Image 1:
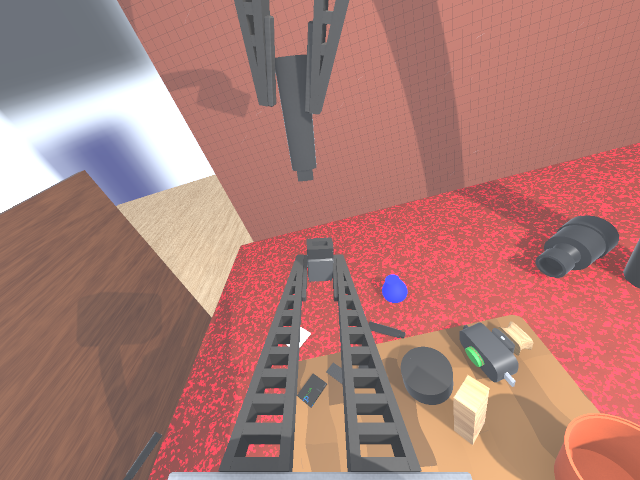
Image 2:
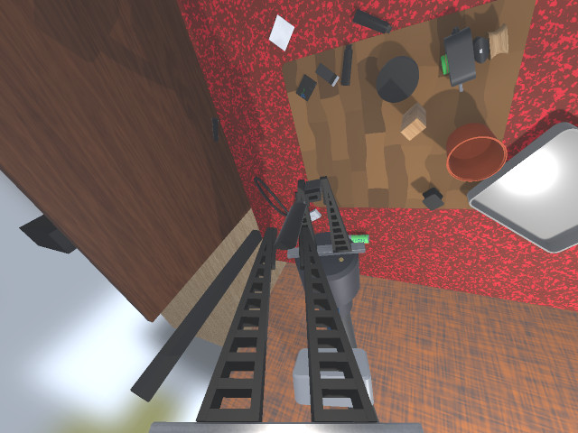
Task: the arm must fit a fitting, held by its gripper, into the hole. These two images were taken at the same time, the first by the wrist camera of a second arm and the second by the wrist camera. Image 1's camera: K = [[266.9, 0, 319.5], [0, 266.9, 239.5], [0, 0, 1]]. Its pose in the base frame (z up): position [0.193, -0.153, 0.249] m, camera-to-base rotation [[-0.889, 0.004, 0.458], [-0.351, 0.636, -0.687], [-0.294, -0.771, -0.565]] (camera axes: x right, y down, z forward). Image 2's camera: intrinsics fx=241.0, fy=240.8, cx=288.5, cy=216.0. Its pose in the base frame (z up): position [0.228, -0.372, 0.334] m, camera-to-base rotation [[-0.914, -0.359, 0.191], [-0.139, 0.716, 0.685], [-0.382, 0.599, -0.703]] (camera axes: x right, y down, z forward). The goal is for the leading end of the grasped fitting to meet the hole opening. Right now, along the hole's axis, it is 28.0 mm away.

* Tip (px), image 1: x=305, y=179
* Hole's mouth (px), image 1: x=319, y=243
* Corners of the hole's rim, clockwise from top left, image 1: x=312, y=241, x=327, y=240, x=327, y=245, x=312, y=246
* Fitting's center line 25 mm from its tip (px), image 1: x=299, y=125
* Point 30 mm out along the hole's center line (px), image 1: x=319, y=189
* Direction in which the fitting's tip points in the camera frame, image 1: [0.09, 0.85, 0.52]
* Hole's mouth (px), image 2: x=313, y=197
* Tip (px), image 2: x=300, y=202
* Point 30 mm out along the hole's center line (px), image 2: x=312, y=219
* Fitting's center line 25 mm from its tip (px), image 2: x=293, y=221
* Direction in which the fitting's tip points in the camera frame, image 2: [0.21, -0.53, 0.82]
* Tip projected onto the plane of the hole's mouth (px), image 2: x=302, y=183
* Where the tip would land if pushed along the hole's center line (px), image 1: x=307, y=227
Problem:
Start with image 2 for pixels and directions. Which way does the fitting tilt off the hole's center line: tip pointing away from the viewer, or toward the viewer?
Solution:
Away
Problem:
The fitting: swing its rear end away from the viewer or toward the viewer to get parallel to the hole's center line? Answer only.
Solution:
Away
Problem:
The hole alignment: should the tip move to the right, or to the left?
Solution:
Right
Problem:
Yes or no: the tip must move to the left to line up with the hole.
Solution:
No
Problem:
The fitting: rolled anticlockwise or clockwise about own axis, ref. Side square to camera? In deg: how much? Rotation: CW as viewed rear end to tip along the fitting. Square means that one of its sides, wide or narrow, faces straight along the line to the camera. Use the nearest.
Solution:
Unclear from this view: somewhere between 26.0° anticlockwise and 58.0° anticlockwise. I'd look again from closer, or from another side.
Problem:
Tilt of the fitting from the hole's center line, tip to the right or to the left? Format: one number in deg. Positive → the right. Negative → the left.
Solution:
+6.3
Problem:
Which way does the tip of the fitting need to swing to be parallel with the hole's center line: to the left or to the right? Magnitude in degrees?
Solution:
Left, 6.3°
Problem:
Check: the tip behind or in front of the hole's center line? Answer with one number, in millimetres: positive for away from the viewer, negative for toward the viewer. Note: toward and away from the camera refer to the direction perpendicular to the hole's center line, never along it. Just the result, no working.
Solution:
-12.8
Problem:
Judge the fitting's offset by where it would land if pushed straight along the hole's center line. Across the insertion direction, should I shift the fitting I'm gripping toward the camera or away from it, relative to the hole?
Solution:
I should shift it away from the camera.
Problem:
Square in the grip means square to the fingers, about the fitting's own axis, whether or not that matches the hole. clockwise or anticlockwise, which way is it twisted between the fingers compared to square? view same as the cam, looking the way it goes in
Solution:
anticlockwise
